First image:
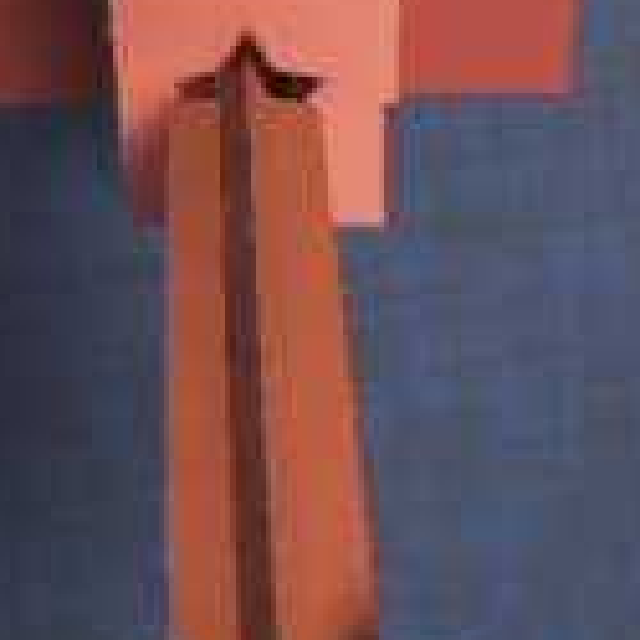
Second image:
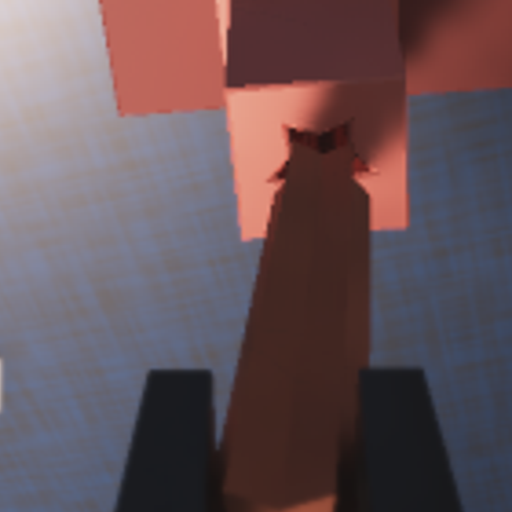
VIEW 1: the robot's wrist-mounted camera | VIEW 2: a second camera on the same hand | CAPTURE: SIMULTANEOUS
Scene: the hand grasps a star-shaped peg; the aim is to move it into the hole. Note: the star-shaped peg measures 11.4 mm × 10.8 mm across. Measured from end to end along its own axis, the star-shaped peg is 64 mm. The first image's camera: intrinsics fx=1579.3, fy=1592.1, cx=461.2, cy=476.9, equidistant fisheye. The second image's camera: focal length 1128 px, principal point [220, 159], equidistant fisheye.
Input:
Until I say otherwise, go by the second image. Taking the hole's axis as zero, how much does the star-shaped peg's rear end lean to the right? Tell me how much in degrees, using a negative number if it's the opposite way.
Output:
-4.2
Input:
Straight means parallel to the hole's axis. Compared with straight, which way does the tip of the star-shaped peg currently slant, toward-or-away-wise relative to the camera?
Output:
Away from the camera
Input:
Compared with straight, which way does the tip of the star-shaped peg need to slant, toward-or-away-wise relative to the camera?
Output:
Toward the camera
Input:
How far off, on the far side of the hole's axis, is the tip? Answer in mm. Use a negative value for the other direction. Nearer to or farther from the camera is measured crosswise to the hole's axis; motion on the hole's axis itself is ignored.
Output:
0
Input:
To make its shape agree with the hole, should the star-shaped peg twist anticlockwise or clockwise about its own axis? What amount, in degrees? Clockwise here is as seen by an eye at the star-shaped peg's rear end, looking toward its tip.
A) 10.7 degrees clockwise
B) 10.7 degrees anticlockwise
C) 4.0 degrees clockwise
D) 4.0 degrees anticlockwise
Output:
D
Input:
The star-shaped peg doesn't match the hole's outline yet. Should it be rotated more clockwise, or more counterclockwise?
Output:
It should be rotated more counterclockwise.
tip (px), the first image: [244, 125]
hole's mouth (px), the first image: [247, 106]
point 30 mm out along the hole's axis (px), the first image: [219, 311]
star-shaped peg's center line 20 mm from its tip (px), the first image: [252, 308]
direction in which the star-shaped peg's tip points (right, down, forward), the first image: [-0.13, -0.76, 0.64]
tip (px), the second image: [323, 180]
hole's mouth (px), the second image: [321, 162]
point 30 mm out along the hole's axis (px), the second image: [334, 332]
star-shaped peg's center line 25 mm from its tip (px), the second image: [311, 280]
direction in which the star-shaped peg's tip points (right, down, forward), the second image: [0.13, -0.36, 0.92]
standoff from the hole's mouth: 4 mm
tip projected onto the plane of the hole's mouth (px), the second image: [321, 163]
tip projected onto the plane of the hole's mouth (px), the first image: [247, 105]
